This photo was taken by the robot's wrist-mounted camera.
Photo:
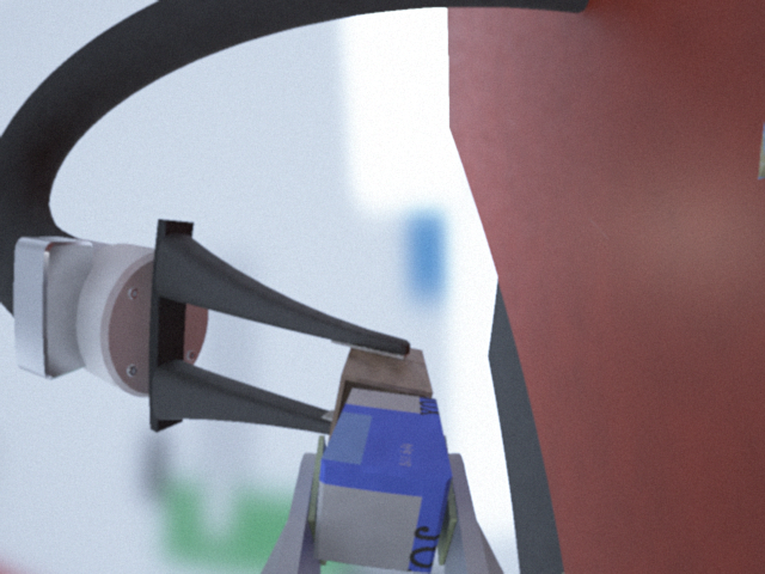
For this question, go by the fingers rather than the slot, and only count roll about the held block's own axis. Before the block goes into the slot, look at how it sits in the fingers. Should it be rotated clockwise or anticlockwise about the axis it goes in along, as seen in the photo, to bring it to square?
It should be rotated anticlockwise.
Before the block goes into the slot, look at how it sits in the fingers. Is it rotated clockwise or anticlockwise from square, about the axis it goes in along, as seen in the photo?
It's rotated clockwise from square.
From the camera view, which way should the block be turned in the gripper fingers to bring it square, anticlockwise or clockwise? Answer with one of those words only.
anticlockwise
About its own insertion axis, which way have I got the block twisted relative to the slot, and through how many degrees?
Counterclockwise, through 5 degrees.
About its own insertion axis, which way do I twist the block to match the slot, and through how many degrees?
Clockwise, through 5 degrees.
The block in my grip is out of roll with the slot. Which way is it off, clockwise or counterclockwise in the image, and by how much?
Counterclockwise, by 5°.
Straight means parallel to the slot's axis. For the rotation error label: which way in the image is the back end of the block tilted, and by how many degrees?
Left, 2°
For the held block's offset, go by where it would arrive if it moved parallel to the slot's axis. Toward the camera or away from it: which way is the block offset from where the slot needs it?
Toward
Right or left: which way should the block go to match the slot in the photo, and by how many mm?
Left, 3.2 mm
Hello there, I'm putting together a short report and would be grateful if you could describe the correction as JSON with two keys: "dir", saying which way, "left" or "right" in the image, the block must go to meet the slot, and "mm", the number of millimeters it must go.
{"dir": "left", "mm": 3.2}
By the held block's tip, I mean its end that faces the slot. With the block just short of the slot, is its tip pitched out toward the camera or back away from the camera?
Back away from the camera
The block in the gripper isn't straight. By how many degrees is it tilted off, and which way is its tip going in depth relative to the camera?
4°, tip away from the camera
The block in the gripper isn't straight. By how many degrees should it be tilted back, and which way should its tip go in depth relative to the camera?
4°, tip toward the camera
